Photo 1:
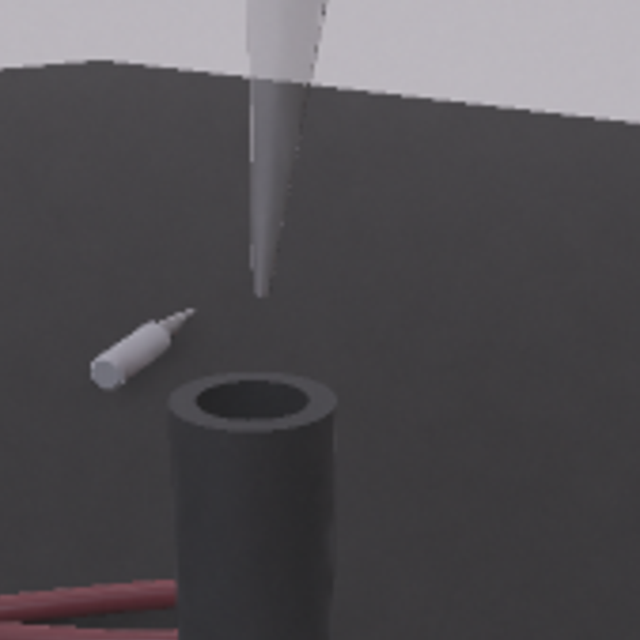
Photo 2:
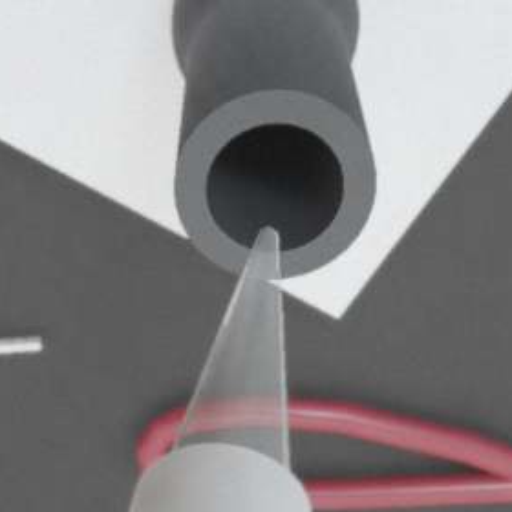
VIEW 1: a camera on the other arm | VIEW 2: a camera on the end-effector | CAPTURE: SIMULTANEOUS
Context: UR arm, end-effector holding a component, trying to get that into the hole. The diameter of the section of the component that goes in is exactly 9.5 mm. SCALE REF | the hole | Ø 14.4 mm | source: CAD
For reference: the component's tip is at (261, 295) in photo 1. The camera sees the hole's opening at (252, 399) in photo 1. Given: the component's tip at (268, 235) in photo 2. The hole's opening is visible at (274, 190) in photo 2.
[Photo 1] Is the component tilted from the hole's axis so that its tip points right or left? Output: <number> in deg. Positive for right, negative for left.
-6
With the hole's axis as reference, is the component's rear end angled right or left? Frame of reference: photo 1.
right
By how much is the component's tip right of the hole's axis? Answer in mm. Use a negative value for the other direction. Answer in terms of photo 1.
1.2
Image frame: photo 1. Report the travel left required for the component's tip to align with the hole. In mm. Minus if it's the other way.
1.2
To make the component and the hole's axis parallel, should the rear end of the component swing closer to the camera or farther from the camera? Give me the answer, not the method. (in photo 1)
closer
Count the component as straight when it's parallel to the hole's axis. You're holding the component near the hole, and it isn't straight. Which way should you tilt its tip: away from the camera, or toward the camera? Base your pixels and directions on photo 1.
away
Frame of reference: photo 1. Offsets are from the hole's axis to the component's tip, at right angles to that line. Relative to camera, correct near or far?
Far
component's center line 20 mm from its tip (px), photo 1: (276, 126)
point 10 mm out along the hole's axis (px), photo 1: (251, 324)
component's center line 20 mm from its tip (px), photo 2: (247, 360)
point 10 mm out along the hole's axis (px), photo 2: (277, 232)
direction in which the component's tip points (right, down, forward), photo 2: [0.16, -0.64, 0.75]
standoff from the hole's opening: 14.1 mm
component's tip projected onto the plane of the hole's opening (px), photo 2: (265, 174)
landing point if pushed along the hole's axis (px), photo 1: (262, 404)
